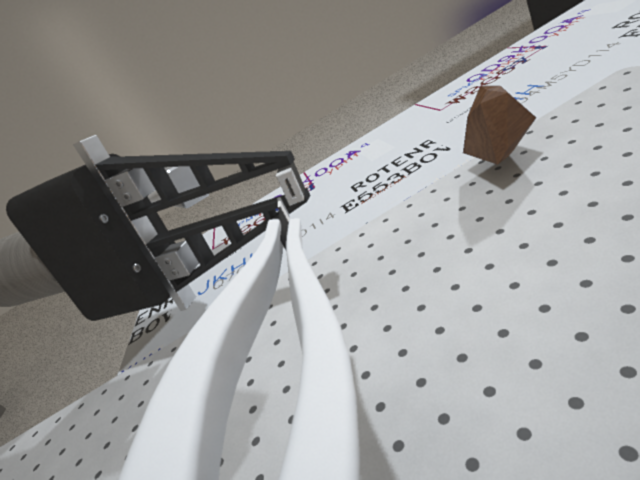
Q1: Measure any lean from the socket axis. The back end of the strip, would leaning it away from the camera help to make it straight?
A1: No
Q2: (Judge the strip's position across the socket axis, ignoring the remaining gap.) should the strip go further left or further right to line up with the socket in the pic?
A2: further right
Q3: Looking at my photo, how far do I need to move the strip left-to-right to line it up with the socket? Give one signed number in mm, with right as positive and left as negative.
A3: +2 mm
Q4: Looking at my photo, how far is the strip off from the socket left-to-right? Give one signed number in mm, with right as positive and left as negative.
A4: -2 mm
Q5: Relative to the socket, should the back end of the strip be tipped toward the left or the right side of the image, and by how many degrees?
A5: Toward the left side, 6.1 degrees
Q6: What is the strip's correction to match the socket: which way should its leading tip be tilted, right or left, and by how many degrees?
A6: Right, 6.1 degrees
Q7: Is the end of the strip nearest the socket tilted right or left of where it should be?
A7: left
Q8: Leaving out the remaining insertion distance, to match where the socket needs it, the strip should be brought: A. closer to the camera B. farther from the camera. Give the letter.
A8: A
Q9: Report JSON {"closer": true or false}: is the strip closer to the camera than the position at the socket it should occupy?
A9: {"closer": false}
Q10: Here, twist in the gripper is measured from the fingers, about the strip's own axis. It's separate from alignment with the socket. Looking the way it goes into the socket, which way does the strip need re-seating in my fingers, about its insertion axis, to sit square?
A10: Clockwise
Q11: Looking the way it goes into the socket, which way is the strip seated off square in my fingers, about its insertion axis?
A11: Counterclockwise
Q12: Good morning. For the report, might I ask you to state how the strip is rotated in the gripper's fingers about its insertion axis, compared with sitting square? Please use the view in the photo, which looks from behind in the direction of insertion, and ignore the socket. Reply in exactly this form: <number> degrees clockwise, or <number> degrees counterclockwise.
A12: 21.0 degrees counterclockwise
